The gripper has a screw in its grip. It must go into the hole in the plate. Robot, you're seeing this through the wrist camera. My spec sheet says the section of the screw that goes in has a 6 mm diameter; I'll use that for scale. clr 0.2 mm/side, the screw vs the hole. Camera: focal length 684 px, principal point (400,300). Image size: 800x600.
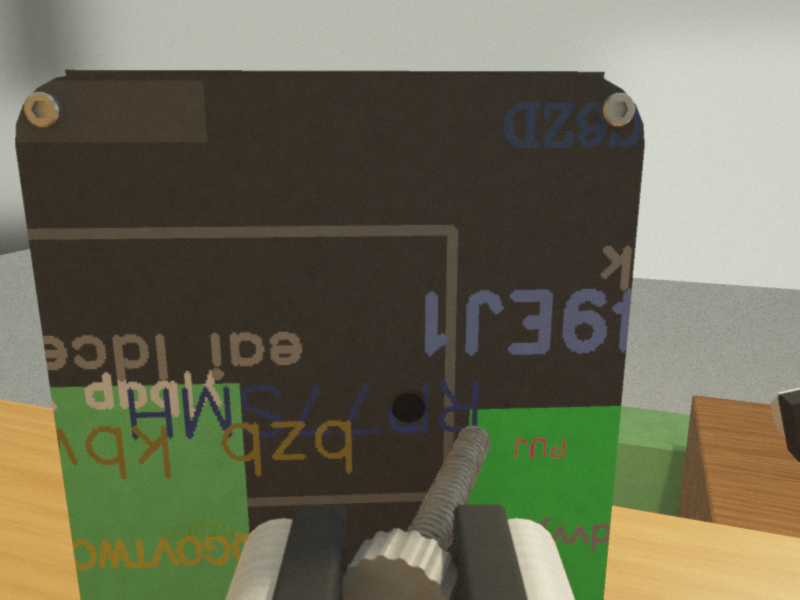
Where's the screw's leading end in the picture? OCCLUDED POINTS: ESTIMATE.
(474,440)
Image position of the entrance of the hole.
(409,410)
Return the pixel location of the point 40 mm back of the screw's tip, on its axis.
(408,580)
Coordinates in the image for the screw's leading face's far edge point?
(477,455)
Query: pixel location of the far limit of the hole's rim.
(413,425)
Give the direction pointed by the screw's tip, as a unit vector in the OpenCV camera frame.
[0.31, -0.25, 0.92]
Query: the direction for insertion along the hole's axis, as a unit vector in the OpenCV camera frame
[-0.06, -0.26, 0.96]
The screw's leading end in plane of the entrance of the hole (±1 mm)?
no
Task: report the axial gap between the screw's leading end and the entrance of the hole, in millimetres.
7.0 mm
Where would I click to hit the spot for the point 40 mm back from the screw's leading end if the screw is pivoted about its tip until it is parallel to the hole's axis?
(527,590)
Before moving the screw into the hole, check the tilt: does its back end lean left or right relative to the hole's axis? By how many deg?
left, 20.4 deg
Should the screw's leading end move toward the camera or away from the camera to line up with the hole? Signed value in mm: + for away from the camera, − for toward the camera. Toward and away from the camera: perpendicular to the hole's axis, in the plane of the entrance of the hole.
-5.5
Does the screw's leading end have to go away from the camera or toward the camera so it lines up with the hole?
toward
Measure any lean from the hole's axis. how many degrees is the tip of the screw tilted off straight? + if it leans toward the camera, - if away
-5.6°
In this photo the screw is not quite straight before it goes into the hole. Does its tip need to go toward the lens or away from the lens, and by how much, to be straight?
Toward the lens, 5.6°
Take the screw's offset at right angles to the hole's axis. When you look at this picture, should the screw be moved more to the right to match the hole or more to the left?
left
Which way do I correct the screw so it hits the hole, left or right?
left
